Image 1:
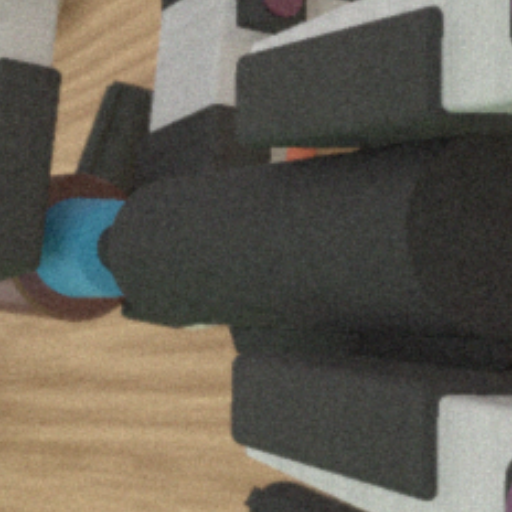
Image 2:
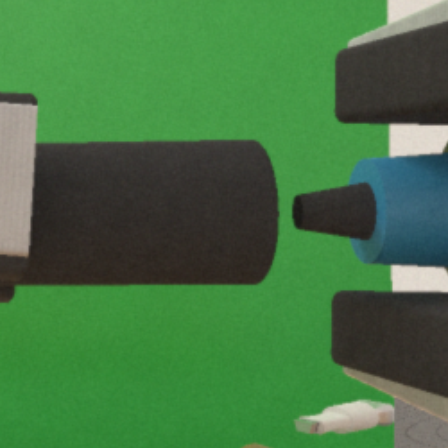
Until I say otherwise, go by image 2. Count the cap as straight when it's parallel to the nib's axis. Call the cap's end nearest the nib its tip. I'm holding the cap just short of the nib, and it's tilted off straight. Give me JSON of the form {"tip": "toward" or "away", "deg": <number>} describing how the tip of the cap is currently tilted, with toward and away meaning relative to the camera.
{"tip": "away", "deg": 2}
